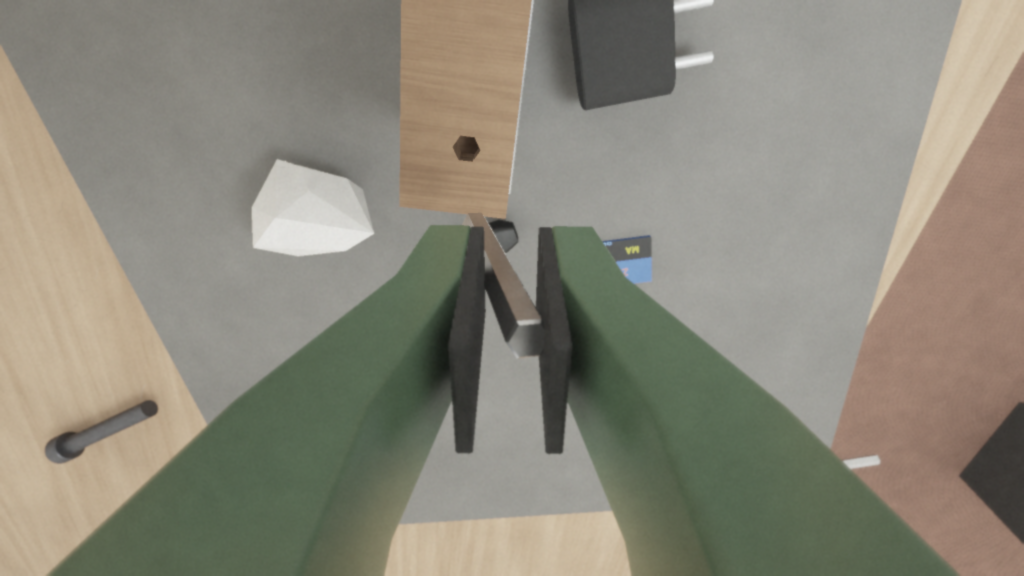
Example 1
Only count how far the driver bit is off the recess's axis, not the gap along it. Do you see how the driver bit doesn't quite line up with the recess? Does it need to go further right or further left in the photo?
It needs to go further left.

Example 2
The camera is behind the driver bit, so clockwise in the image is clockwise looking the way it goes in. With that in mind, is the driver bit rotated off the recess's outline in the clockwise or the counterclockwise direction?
It's rotated off in the counterclockwise direction.

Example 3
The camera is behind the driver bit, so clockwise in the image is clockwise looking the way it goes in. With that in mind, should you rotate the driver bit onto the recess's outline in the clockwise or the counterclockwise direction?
Rotate it in the clockwise direction.

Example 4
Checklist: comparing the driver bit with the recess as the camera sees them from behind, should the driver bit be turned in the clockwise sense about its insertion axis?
Yes

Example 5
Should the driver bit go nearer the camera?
Yes

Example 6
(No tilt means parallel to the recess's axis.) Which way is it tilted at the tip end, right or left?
left

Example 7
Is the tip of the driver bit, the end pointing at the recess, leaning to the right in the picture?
No

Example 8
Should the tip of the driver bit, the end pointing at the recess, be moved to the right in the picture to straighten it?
Yes

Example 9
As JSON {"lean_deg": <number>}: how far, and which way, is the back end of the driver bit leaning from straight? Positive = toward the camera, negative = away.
{"lean_deg": 9}

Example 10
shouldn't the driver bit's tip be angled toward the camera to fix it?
yes
